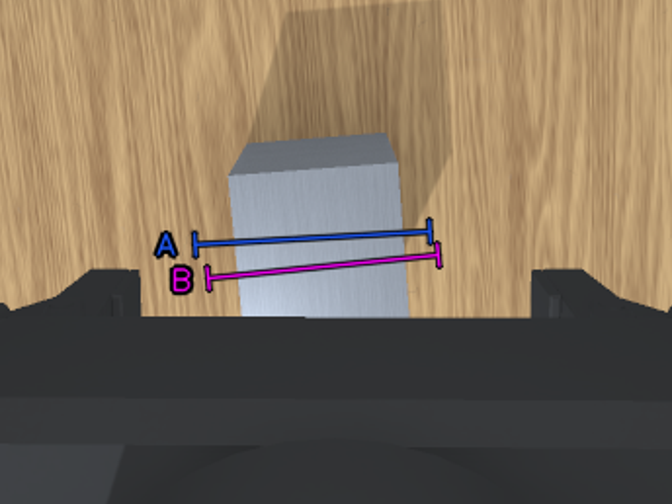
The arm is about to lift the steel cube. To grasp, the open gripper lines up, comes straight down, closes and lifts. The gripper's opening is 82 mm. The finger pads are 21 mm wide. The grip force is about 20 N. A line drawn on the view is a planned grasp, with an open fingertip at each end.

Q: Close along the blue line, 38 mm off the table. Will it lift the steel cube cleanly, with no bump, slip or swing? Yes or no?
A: Yes
